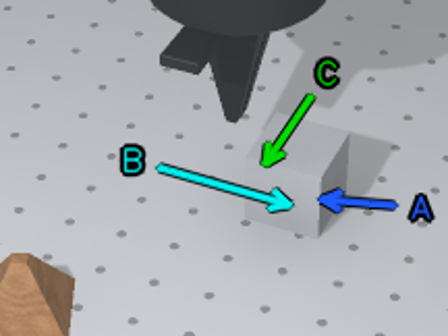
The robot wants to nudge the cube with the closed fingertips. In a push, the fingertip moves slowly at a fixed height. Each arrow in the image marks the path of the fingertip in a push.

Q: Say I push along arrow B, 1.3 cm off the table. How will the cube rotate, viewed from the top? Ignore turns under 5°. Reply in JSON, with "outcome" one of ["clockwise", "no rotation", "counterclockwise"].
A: {"outcome": "counterclockwise"}
